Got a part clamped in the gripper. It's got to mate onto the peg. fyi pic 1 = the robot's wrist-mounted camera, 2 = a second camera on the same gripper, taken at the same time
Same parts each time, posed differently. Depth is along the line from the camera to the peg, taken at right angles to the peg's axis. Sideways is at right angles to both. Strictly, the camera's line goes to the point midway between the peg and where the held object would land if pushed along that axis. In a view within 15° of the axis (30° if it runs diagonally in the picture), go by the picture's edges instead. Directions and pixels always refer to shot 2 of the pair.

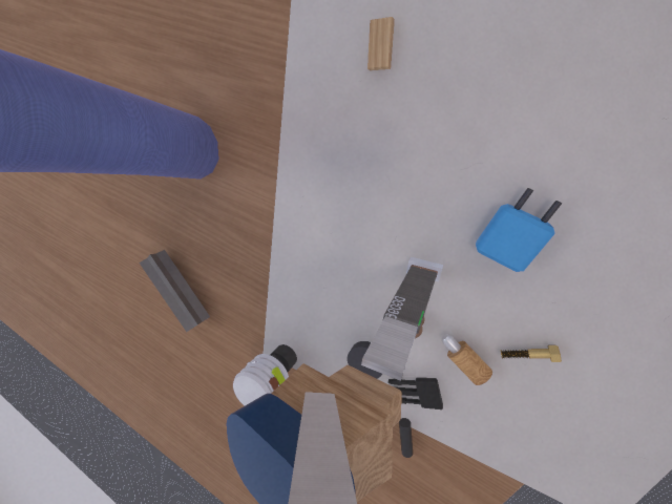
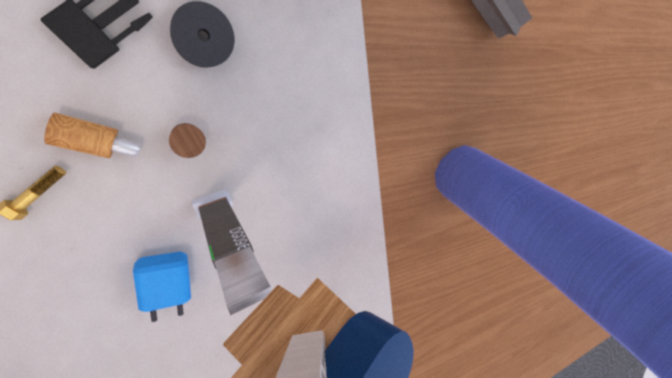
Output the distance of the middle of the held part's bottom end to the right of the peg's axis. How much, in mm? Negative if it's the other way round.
0.0
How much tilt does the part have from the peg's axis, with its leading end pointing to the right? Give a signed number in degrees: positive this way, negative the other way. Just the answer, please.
-19.4
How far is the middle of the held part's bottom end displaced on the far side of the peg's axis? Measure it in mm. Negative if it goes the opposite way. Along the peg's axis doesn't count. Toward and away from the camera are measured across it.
0.0
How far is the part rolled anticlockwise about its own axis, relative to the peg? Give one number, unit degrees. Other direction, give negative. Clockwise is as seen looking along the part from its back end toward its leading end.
12.6
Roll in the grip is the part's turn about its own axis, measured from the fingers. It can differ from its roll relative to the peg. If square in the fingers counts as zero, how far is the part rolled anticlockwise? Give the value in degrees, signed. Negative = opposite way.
13.1
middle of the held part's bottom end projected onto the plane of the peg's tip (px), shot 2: (251, 300)
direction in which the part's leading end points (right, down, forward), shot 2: [-0.72, -0.19, 0.66]

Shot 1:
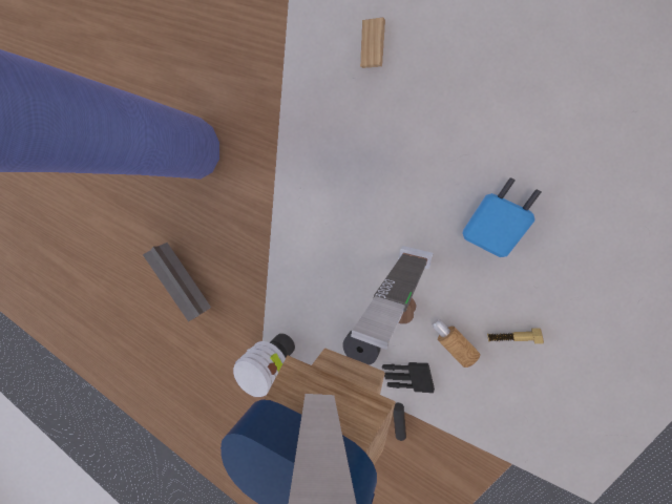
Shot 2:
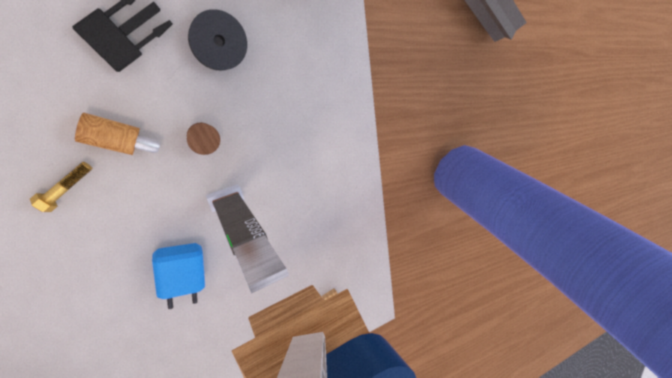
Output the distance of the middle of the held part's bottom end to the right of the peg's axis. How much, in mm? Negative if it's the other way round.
0.0
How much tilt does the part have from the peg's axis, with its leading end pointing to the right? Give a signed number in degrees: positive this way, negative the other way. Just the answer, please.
0.0
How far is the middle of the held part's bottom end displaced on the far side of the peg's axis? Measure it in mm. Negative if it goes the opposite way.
0.0
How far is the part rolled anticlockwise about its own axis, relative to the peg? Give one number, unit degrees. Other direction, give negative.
0.0
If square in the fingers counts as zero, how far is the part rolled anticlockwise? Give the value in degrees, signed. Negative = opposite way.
0.0
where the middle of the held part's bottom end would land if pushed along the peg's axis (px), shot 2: (269, 280)
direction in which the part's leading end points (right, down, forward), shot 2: [-0.45, -0.28, 0.85]

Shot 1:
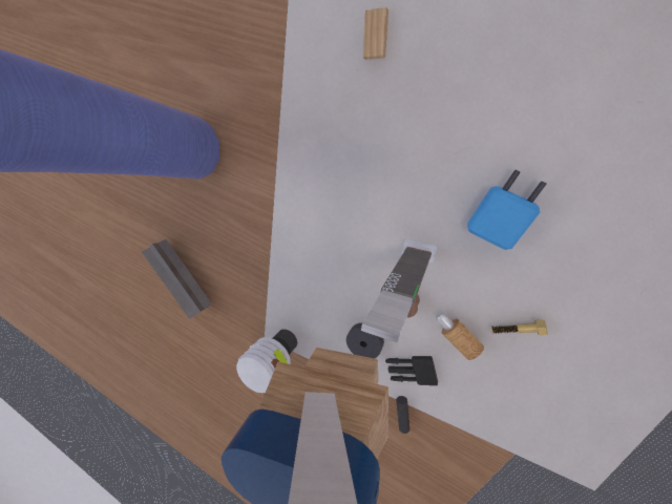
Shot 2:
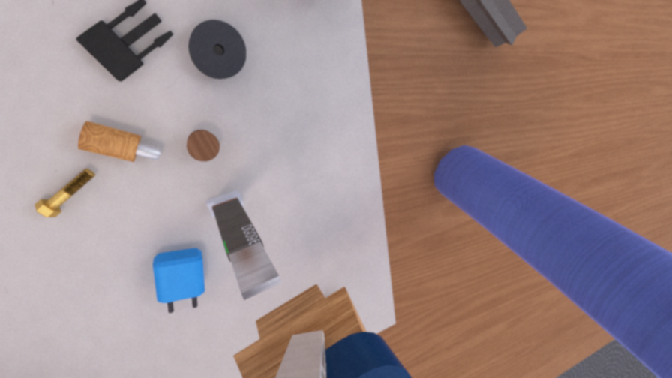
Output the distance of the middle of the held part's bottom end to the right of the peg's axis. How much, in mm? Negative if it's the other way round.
7.7
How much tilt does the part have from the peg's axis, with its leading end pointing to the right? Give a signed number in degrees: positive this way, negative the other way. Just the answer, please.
3.5
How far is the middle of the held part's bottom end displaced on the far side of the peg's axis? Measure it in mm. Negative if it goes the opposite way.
-0.8
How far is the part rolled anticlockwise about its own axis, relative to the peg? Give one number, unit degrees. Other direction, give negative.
8.9
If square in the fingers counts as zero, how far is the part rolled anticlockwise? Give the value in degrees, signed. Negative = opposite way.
9.0
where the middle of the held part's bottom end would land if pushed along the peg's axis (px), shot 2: (275, 279)
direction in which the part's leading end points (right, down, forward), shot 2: [-0.36, -0.25, 0.90]

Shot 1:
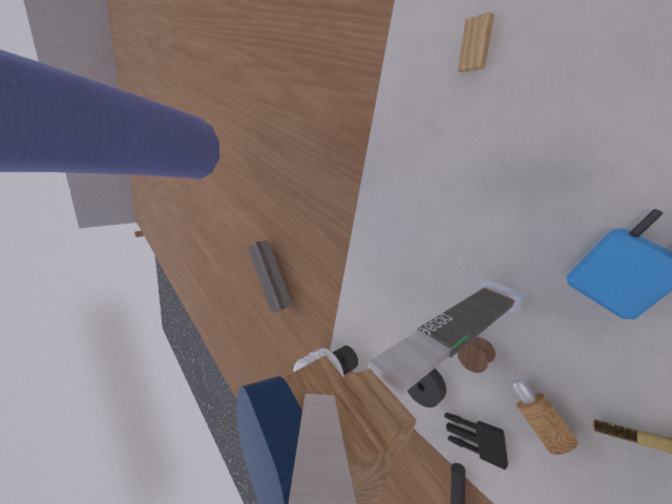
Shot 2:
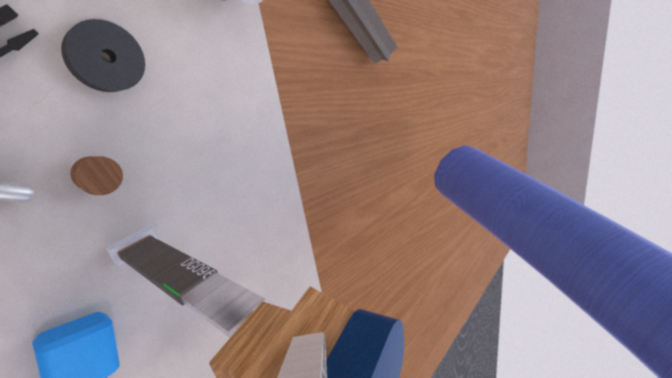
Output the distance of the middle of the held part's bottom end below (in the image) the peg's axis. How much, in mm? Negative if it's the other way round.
8.0
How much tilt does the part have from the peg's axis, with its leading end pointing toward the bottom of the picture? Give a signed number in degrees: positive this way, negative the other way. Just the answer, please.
9.0
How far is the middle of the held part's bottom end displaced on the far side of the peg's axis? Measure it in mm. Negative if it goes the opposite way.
-5.0
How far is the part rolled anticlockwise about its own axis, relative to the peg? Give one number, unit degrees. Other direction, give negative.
0.0
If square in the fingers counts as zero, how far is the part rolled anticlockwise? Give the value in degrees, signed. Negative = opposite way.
0.4
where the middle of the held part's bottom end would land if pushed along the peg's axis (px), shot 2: (230, 331)
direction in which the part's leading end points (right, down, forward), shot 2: [-0.88, -0.09, 0.47]
